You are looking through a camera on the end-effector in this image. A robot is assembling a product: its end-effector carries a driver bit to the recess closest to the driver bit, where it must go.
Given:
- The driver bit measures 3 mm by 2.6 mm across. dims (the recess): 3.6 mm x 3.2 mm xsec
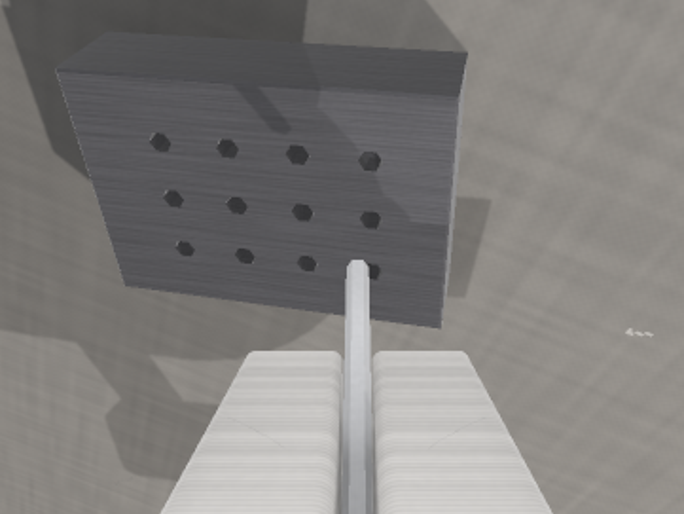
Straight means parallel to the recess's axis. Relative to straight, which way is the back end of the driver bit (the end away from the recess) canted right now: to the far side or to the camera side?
Camera side
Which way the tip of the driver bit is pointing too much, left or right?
It points too much to the left.
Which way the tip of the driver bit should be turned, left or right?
It should be turned to the right.
